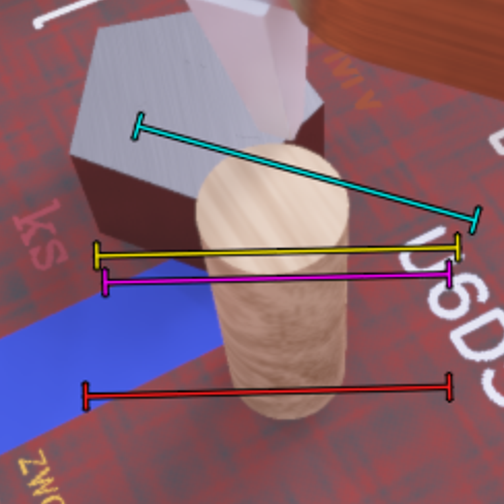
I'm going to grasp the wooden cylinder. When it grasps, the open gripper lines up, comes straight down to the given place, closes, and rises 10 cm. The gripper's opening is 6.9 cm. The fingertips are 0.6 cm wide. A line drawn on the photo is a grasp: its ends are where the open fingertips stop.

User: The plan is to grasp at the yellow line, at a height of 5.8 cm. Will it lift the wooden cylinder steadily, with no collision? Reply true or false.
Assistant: true
